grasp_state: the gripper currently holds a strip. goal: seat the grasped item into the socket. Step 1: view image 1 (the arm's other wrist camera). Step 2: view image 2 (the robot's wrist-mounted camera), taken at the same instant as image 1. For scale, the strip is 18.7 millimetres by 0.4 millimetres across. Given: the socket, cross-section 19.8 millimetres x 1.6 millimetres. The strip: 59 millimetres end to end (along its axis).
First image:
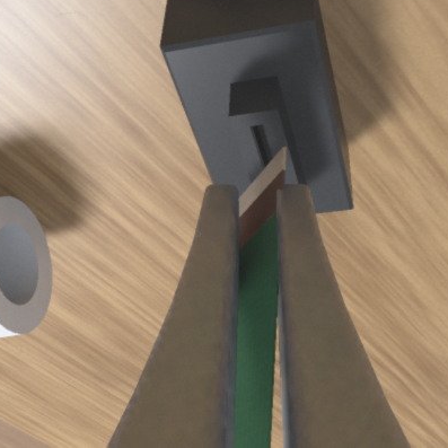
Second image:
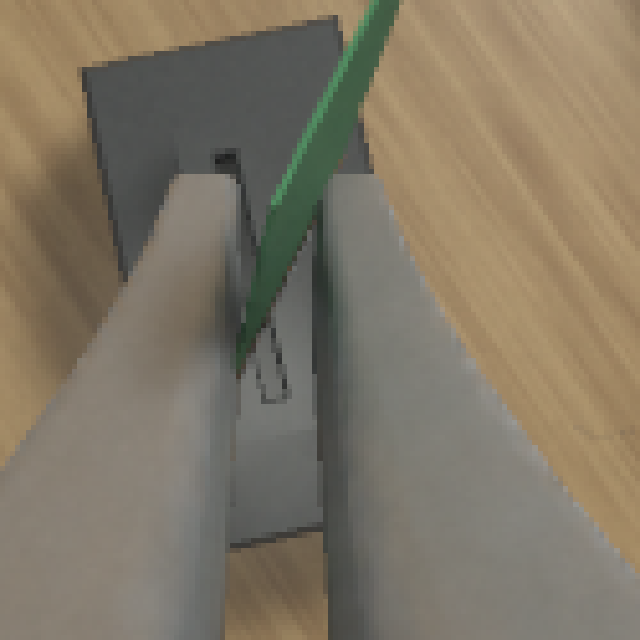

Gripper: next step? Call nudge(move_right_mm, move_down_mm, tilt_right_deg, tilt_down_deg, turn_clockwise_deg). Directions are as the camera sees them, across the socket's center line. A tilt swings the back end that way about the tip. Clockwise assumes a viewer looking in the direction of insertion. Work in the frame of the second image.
nudge(-2.1, -1.9, -3, 7, -38)
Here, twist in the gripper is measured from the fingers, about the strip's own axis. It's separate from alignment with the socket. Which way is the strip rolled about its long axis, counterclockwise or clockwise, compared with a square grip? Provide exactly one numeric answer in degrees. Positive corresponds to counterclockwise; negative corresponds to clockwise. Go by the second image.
-25
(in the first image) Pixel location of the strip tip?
(256, 179)
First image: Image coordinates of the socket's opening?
(270, 171)
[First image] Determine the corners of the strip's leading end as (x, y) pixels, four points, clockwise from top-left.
(282, 147), (285, 148), (234, 207), (231, 206)
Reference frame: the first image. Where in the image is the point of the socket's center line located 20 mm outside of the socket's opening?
(270, 278)
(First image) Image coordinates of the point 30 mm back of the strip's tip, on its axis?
(242, 371)
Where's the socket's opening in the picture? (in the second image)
(249, 274)
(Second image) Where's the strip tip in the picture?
(276, 296)
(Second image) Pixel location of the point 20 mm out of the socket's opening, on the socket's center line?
(249, 247)
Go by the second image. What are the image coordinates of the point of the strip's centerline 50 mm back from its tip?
(353, 70)
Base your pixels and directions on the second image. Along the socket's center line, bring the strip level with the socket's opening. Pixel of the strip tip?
(276, 299)
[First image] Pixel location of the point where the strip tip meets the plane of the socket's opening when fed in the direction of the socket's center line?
(257, 162)
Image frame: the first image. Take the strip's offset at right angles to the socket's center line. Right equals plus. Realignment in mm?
2 mm
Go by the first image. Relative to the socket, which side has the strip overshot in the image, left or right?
Left
